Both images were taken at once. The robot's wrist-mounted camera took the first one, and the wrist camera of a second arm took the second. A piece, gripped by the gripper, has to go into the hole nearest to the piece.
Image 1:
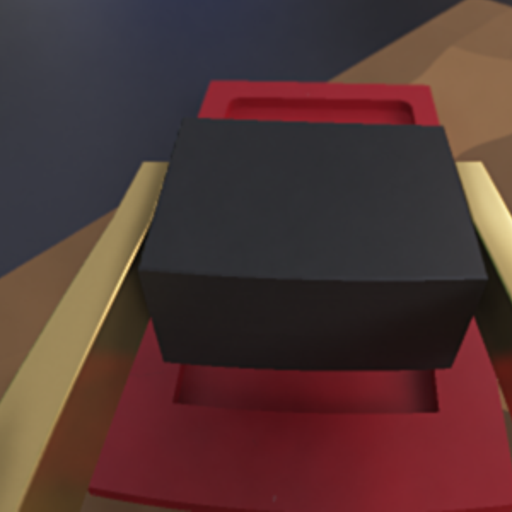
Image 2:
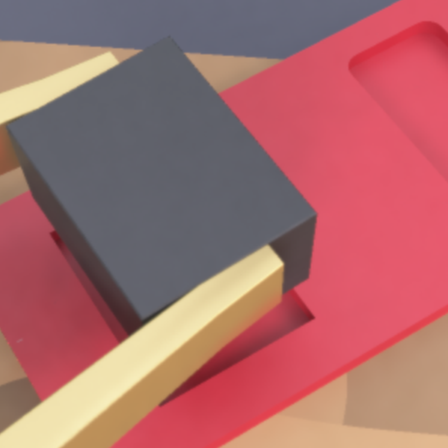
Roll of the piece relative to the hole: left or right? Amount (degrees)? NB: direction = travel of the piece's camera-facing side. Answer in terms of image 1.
right, 2.1°
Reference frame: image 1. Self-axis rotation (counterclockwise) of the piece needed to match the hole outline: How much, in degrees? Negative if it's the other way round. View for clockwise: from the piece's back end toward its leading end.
-2.1
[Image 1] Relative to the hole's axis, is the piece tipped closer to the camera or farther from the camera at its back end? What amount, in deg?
closer, 1.2°
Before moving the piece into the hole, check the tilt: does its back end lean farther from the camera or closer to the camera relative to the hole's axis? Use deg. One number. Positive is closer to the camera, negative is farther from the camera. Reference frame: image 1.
1.2
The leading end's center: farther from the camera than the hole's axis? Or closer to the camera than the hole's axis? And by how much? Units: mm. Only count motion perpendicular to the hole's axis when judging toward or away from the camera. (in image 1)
closer, 1.5 mm
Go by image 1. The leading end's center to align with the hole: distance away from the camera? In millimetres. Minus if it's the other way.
1.5
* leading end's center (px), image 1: (308,288)
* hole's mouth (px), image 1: (309,331)
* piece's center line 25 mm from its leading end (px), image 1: (313,205)
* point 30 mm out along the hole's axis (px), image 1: (308,247)
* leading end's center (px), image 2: (167,237)
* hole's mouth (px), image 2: (178,274)
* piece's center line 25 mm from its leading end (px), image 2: (158,179)
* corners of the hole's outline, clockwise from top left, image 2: (49,233), (194,157), (315,318), (159,407)
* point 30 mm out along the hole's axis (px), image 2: (168,207)
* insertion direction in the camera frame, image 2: [0.05, 0.42, 0.91]
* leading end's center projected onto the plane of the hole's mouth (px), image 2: (173,277)
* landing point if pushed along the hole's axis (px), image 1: (309,336)
